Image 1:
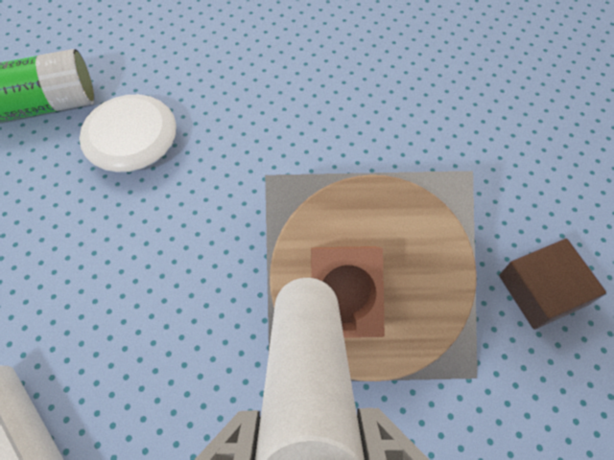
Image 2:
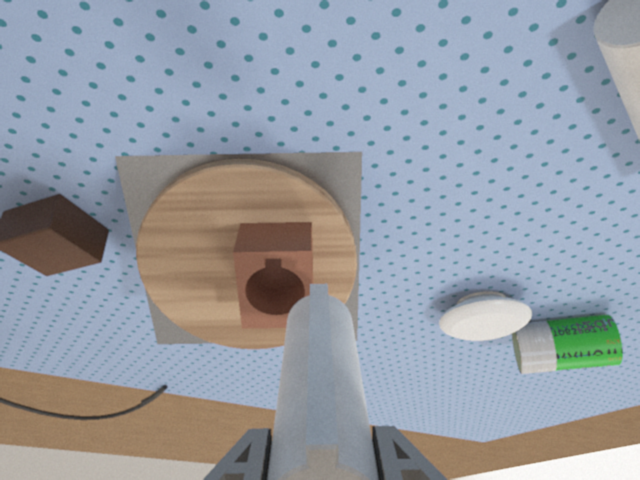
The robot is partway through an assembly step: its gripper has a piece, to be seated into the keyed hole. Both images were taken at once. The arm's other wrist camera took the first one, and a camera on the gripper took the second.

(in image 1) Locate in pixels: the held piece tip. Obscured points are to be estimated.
(306, 306)
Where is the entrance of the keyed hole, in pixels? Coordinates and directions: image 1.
(348, 293)
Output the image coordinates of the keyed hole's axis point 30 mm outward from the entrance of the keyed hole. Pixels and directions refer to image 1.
(355, 303)
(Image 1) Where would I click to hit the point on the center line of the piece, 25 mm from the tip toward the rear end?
(307, 337)
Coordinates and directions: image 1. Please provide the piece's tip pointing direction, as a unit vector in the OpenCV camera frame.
[-0.01, -0.26, 0.96]
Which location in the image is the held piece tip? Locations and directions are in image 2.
(319, 323)
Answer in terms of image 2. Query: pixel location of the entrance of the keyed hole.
(275, 291)
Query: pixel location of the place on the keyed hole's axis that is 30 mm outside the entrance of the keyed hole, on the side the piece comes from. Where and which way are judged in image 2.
(269, 342)
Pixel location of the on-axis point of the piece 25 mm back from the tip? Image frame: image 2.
(320, 357)
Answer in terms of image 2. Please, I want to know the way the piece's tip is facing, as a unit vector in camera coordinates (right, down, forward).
[-0.01, -0.26, 0.96]
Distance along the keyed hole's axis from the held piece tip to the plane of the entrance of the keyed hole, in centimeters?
2.26 cm
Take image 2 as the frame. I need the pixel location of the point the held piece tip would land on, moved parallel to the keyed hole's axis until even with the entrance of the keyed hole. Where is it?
(319, 287)
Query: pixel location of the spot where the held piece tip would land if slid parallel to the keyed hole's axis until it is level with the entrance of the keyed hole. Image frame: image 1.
(306, 298)
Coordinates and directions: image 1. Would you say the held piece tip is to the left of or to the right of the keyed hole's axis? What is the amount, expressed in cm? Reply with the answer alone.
1.75 cm left
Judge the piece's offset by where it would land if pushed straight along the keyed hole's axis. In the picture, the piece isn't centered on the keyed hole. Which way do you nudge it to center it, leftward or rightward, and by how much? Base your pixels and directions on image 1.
Rightward, 17.5 mm
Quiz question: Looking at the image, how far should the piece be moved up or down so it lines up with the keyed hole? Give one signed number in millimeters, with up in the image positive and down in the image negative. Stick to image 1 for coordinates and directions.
+2.2 mm
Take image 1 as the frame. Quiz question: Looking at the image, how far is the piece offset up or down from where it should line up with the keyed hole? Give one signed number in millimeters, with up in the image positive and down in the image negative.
-2.2 mm
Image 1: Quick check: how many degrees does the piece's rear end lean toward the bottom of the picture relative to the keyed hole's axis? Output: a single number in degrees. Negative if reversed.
15
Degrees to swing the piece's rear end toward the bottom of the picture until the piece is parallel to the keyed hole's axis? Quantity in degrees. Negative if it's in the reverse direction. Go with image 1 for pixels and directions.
-15
